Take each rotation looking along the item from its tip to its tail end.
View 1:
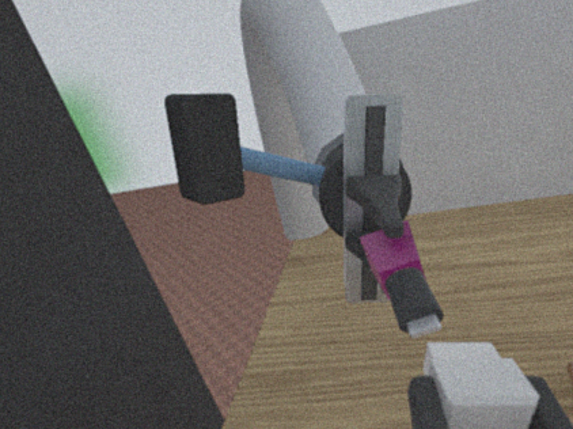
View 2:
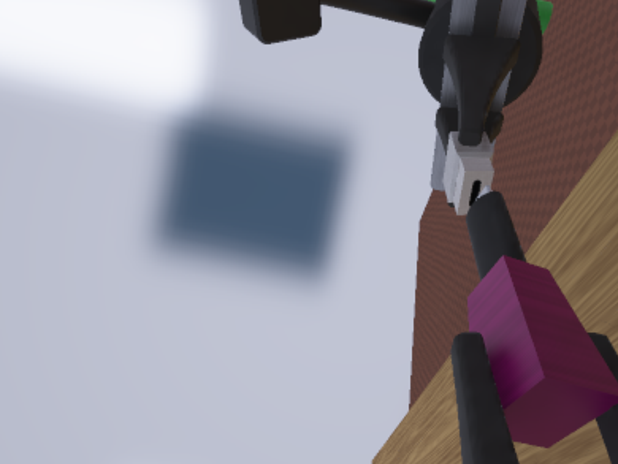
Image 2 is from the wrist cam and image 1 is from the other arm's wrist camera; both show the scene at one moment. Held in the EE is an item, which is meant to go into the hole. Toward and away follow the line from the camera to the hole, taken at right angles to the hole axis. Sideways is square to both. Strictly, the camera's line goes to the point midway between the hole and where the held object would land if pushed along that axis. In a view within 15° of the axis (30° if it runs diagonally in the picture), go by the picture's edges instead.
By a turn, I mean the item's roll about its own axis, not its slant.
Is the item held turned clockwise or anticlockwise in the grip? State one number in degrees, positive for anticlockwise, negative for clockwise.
20

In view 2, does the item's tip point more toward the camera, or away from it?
Away

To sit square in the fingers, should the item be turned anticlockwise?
No
